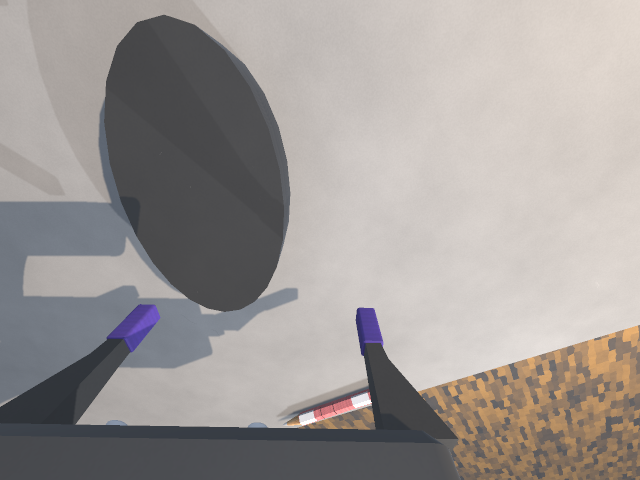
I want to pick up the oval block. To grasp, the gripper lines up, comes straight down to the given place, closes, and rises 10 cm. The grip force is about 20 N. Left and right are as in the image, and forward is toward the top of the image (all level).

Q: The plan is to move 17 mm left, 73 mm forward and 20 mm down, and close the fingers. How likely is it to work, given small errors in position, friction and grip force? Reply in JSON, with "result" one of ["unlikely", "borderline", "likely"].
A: {"result": "likely"}

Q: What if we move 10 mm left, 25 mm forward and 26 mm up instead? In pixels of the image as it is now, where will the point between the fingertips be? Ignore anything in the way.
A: (201, 312)
